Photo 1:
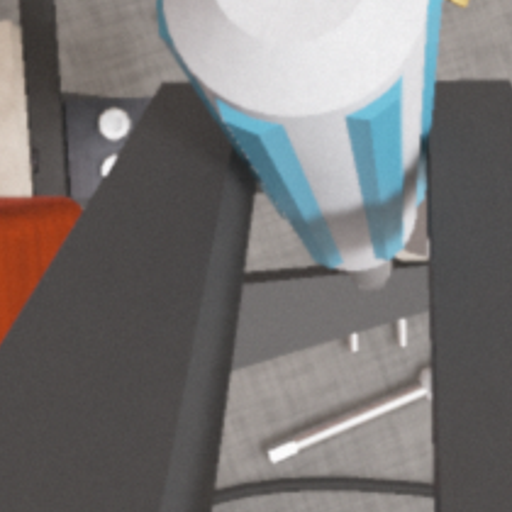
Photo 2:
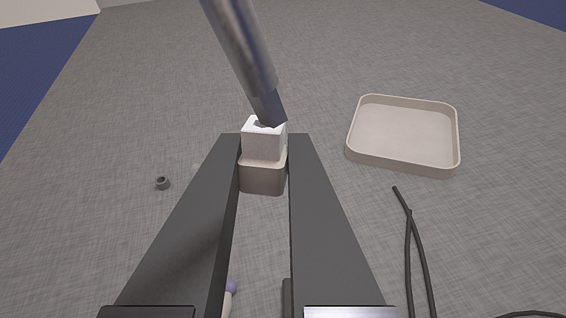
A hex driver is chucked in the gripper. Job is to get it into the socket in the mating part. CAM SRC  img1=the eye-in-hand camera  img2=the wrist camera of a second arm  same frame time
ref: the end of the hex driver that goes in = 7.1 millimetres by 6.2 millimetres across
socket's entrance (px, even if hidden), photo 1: (460, 227)
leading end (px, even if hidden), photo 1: (370, 271)
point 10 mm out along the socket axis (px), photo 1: (488, 233)
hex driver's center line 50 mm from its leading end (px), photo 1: (359, 228)
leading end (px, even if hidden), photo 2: (275, 117)
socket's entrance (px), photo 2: (264, 123)
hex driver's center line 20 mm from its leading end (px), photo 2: (241, 38)
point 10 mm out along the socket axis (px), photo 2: (264, 92)
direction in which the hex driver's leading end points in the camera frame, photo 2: [0.26, 0.53, 0.80]
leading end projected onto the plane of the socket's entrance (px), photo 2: (274, 164)
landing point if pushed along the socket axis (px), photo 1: (341, 262)

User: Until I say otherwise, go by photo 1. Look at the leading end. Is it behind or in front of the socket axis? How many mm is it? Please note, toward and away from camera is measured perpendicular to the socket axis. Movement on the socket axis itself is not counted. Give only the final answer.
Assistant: in front, 22.0 mm

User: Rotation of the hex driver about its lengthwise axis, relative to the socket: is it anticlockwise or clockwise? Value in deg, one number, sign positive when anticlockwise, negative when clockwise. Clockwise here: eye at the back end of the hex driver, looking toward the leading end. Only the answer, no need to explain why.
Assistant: 2.3

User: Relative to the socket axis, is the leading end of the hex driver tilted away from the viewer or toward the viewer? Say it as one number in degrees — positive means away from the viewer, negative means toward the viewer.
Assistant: 30.1

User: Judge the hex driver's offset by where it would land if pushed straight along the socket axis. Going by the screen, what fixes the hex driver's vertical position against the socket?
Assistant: Bring it higher

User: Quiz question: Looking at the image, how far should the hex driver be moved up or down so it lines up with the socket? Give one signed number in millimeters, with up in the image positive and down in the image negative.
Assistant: +11.6 mm

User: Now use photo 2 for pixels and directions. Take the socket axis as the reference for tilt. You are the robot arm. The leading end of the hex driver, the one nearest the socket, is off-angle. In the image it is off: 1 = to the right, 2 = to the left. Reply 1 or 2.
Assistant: 1

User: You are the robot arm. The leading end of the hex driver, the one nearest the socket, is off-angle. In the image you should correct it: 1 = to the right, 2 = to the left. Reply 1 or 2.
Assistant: 2
